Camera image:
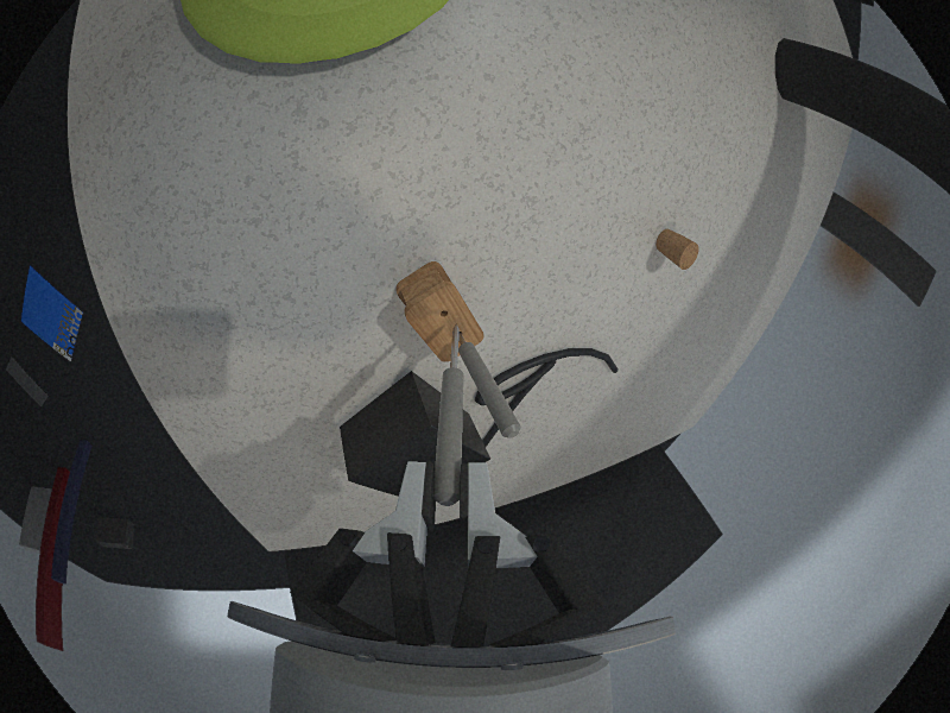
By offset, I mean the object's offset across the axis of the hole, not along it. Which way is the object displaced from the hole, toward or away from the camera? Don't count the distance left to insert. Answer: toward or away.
away
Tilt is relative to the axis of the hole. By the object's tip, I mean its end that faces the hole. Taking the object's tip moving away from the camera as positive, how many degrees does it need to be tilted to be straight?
-9°
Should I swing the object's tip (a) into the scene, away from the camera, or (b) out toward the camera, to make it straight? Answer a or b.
b
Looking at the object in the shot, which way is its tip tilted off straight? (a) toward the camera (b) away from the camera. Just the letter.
b
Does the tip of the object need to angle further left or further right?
Further left
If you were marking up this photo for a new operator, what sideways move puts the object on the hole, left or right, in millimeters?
Left, 3.0 mm
